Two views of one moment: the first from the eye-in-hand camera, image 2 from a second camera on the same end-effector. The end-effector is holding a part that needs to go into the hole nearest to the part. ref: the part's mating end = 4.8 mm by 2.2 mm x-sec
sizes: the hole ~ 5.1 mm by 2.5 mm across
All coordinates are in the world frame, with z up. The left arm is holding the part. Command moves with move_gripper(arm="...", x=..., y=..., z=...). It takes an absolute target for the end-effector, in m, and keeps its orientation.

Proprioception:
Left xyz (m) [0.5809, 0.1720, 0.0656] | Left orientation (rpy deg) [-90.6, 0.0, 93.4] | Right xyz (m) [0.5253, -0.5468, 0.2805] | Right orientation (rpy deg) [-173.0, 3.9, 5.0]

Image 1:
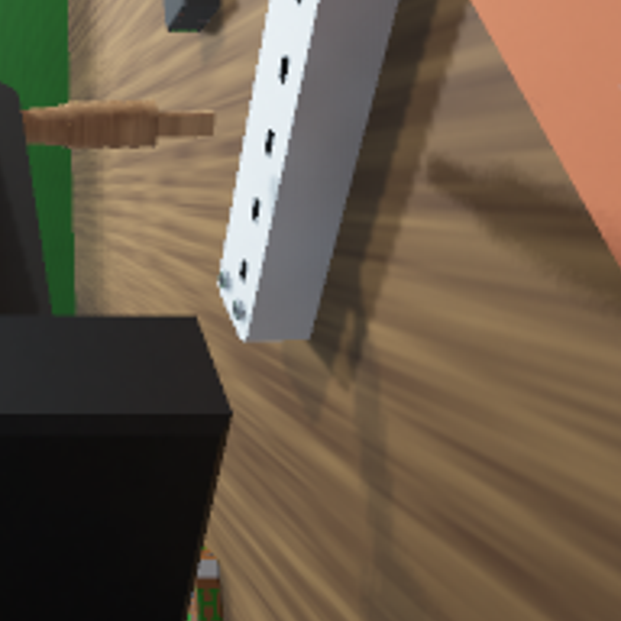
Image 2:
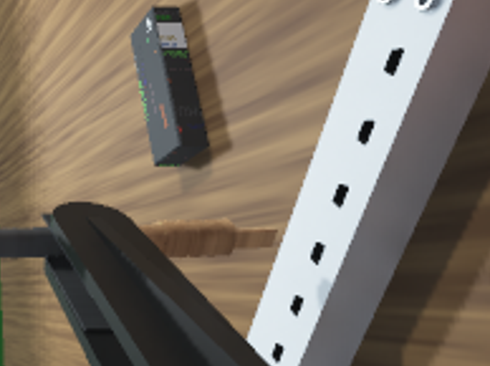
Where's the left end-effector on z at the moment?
0.0656
